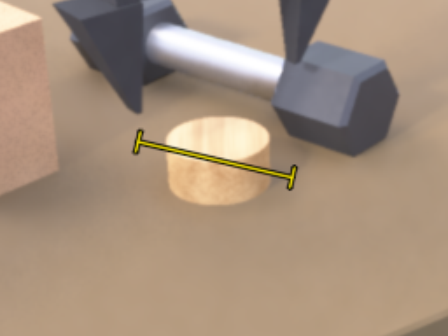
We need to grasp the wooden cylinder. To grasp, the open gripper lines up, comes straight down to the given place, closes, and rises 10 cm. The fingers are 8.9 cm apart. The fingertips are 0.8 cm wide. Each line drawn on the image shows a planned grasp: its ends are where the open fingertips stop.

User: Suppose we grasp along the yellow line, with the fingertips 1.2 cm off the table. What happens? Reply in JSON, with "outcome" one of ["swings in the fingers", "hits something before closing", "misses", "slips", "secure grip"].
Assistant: {"outcome": "secure grip"}
